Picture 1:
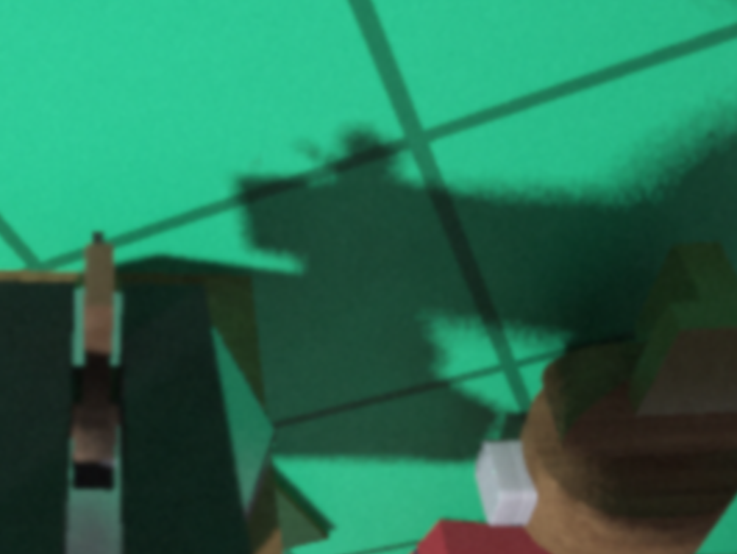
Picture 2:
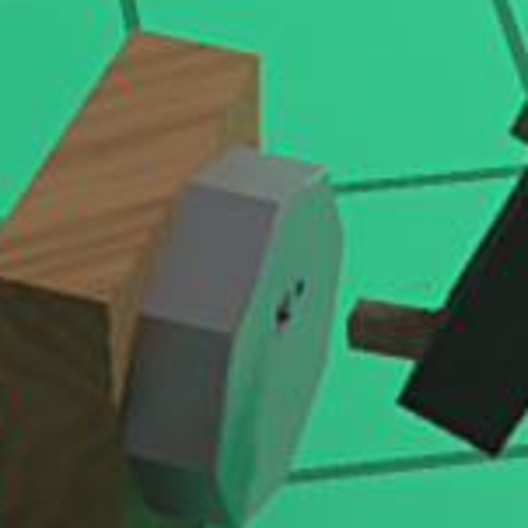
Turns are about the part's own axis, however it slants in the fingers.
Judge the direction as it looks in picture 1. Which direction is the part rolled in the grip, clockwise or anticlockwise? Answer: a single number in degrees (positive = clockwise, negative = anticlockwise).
-1
